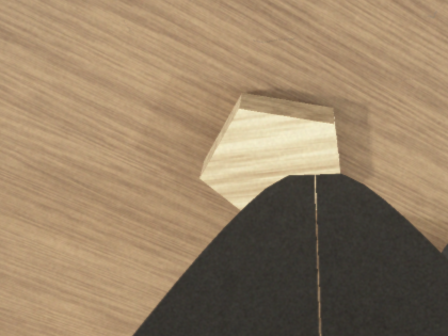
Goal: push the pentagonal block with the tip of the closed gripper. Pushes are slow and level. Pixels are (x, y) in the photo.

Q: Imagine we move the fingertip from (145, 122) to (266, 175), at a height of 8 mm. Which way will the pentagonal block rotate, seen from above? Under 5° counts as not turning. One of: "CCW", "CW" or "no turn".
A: CCW
